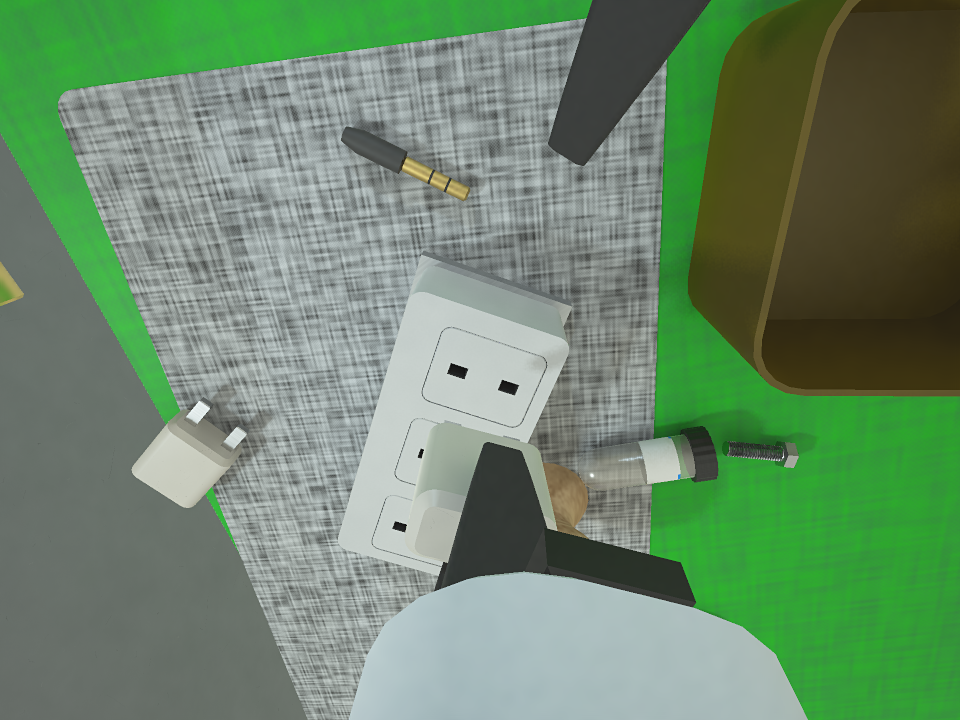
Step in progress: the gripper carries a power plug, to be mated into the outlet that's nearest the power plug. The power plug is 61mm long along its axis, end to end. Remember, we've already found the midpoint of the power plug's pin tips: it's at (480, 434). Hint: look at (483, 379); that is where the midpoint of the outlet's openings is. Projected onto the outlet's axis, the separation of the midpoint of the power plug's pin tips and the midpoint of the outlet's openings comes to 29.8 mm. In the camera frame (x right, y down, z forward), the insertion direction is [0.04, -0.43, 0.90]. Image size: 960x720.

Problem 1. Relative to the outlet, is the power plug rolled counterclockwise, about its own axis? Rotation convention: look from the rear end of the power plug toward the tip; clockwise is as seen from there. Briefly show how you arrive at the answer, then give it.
Across its tip, its midline runs from (443, 424) to (518, 443)
Matched to the outlet, that would run from (443, 422) to (517, 445)
So it's rolled about 3° counterclockwise
So: Yes

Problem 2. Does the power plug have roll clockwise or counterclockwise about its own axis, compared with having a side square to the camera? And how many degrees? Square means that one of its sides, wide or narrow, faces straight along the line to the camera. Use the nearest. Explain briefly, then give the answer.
Across its tip, its midline runs from (443, 424) to (518, 443)
Square to the camera, that would run from (442, 434) to (519, 434)
So it's rolled about 16° clockwise
So: 16 deg clockwise

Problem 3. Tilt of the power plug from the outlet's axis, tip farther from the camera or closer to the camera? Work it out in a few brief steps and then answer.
Tip at (480, 434)
10 mm back along its center line: (480, 447)
If it were straight, that would be at (479, 450)
The difference has a component of 3.1 px closer to the camera
At about 2.4 px/mm, that's 3.1 / 2.4 = 1.3 mm
Its rear end leans asin(1.3 / 10) = 7° that way, so its tip points farther from the camera
So: Farther

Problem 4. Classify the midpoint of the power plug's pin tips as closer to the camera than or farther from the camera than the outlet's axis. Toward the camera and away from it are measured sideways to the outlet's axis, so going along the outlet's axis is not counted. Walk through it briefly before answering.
Tip at (480, 434), outlet at (483, 379)
Gap along the axis ≈ 29.8 mm
Pushed straight in, it lands at (484, 394)
Its miss has a component of 14.4 px farther from the camera
Scale that way ≈ 2.14 px/mm
Offset = 14.4 / 2.14 = 6.7 mm
So: Farther

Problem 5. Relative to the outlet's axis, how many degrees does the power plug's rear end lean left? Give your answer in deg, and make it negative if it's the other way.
-2

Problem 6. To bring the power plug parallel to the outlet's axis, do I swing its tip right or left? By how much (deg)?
2 deg right
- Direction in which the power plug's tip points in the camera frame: [0.00, -0.31, 0.95]
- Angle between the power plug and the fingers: 8 deg
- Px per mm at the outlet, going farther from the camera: 2.2
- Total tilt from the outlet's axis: 8 deg
